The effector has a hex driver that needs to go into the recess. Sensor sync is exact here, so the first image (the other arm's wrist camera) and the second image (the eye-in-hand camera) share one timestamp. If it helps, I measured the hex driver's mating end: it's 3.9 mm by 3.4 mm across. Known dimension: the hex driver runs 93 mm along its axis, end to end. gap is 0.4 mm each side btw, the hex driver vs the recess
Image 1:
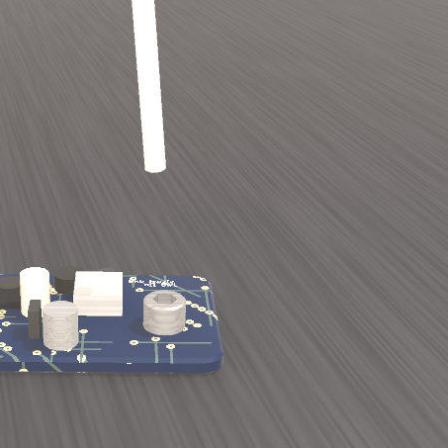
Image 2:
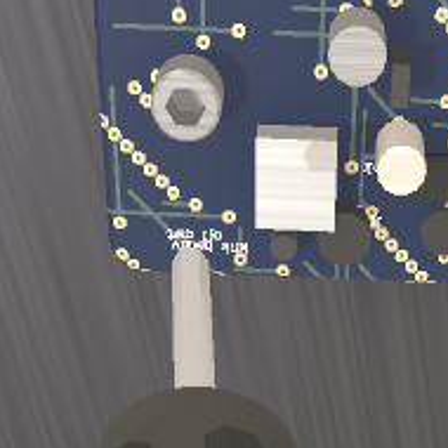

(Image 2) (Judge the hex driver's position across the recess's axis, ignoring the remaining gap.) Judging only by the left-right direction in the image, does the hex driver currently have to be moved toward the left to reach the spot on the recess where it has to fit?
Yes

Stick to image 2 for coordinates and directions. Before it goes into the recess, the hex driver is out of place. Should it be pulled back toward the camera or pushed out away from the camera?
Pulled back

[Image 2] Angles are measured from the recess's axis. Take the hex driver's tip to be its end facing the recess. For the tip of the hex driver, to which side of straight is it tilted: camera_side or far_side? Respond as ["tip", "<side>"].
["tip", "camera_side"]

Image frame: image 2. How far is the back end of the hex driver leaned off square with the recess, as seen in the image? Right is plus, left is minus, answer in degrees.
6°

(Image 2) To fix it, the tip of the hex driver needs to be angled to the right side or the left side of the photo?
It needs to be angled to the right side.
